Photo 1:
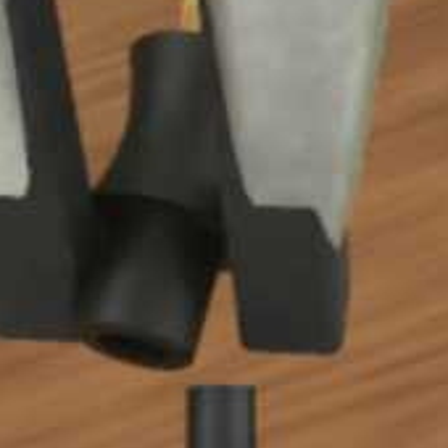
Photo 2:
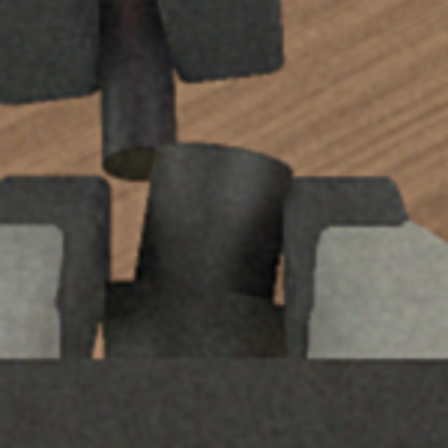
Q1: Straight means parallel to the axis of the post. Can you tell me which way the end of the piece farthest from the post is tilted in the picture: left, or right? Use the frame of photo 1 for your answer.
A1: Right
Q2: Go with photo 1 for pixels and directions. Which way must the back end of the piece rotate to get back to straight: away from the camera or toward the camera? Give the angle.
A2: Toward the camera, 14°
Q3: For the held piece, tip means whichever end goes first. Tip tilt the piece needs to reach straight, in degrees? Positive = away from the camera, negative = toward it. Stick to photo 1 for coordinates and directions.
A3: +14°
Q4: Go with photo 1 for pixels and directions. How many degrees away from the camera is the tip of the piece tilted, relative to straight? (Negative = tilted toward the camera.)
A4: -14°
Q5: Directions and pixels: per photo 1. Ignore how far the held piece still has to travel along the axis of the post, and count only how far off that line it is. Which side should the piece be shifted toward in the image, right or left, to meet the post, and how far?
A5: Right, 8.3 mm
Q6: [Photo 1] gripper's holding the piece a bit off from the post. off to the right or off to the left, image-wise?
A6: to the left
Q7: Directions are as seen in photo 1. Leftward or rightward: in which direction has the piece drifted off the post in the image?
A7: Leftward
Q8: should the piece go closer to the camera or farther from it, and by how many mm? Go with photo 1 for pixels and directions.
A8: farther from the camera, 5.3 mm
